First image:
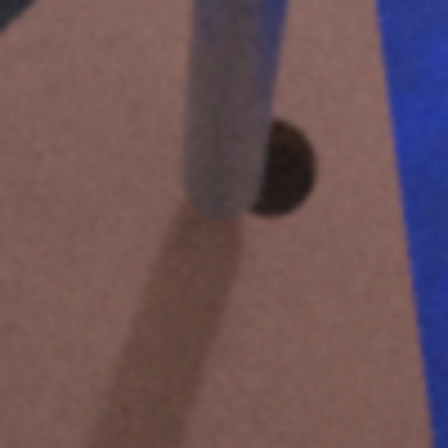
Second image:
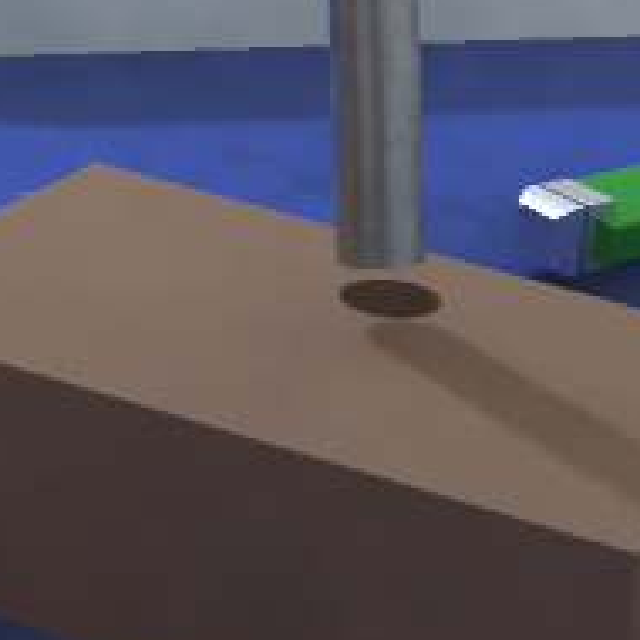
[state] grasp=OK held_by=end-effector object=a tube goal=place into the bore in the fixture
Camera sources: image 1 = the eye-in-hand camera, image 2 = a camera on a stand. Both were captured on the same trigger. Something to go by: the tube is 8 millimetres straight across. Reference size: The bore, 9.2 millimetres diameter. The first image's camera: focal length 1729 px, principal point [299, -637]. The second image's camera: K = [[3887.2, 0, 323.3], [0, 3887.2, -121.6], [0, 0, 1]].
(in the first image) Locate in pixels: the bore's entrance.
[271, 167]
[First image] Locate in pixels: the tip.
[221, 176]
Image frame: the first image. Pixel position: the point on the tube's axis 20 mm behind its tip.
[230, 94]
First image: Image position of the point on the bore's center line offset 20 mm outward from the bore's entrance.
[271, 128]
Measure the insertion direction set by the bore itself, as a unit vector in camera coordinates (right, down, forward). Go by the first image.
[-0.01, 0.57, 0.82]
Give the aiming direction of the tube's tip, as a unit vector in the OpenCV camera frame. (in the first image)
[-0.07, 0.70, 0.71]
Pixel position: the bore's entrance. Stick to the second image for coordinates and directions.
[390, 298]
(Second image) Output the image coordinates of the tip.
[381, 259]
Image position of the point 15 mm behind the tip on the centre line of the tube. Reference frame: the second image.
[376, 92]
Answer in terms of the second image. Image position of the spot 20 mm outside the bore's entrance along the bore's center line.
[409, 87]
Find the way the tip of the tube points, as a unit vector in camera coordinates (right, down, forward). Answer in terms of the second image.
[0.03, 0.99, 0.12]
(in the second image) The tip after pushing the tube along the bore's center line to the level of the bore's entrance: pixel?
[376, 318]
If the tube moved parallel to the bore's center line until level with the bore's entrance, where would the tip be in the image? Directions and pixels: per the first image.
[223, 186]
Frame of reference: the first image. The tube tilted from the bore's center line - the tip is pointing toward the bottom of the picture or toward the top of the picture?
Down
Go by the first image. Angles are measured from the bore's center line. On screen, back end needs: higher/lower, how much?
Lower, 10°
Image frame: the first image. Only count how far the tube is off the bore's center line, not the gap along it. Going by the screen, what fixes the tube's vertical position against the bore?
Bring it higher
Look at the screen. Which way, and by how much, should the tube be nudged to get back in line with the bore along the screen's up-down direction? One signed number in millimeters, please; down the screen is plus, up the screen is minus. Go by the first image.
-1.7 mm
